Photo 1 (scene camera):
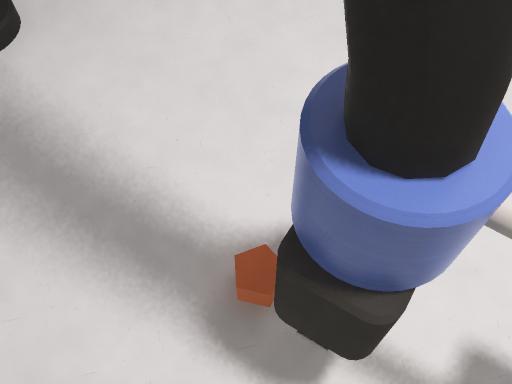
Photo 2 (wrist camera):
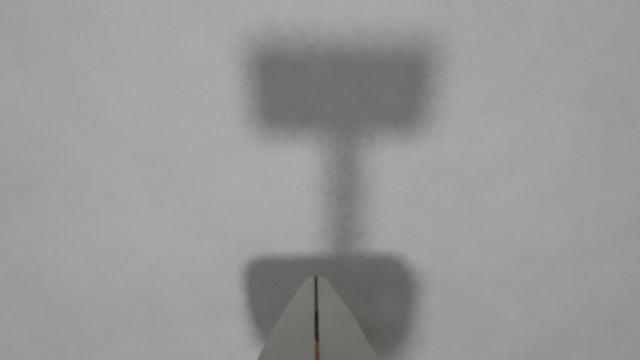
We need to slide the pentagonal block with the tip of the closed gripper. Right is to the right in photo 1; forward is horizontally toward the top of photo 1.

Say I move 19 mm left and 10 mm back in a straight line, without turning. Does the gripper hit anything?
No
